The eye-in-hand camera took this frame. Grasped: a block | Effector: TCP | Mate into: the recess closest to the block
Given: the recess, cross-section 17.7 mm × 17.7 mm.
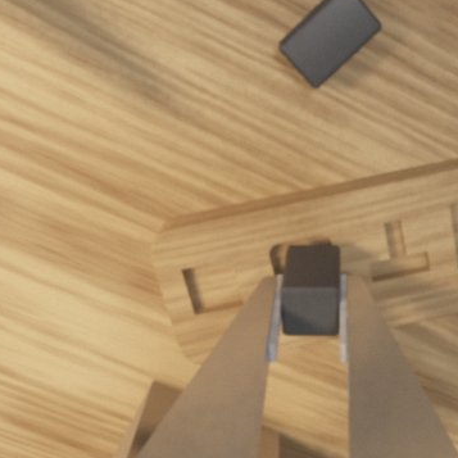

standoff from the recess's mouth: 4.5 mm
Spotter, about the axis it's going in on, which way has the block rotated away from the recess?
Clockwise
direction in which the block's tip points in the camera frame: [0.01, -0.50, 0.86]
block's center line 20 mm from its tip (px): (310, 307)
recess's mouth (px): (304, 268)
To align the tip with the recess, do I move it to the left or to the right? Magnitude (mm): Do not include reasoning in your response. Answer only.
left, 2.6 mm
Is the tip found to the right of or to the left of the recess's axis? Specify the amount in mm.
right, 2.6 mm
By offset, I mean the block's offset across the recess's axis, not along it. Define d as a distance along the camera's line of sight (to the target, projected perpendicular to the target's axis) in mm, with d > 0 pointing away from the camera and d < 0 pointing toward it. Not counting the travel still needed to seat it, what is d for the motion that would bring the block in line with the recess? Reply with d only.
2.2
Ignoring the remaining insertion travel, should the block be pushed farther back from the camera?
Yes.
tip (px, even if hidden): (314, 266)
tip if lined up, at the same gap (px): (305, 274)
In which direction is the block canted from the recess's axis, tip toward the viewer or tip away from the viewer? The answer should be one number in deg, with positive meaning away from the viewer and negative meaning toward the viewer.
-9
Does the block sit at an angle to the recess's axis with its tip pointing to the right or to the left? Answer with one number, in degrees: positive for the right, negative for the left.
+5
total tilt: 10°
